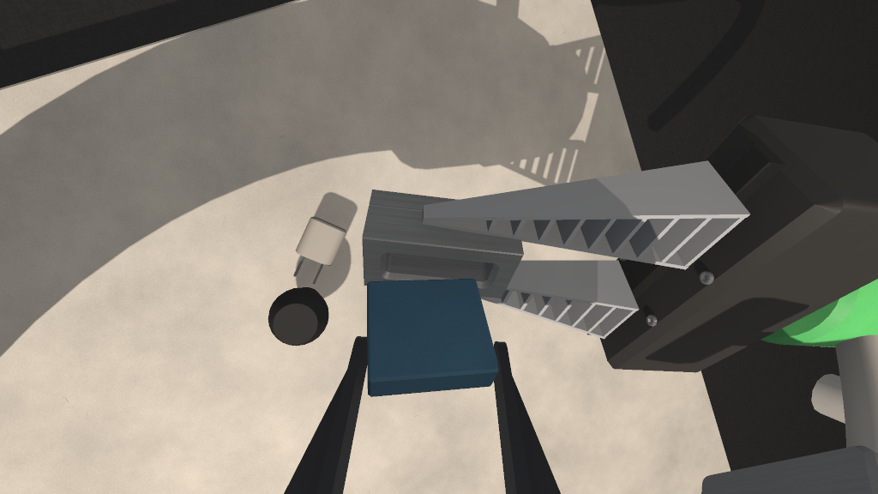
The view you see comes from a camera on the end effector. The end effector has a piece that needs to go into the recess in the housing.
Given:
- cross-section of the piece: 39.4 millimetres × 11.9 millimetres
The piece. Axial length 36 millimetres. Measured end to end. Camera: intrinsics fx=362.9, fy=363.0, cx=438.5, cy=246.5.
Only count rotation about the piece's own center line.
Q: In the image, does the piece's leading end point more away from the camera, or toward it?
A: away
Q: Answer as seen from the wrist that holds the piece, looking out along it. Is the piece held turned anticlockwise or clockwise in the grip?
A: clockwise
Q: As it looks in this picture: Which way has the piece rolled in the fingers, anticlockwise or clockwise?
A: clockwise
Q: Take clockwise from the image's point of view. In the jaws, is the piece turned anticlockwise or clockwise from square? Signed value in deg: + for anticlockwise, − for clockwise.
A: -6
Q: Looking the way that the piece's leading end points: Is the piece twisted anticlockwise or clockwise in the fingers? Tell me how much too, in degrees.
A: clockwise, 6°
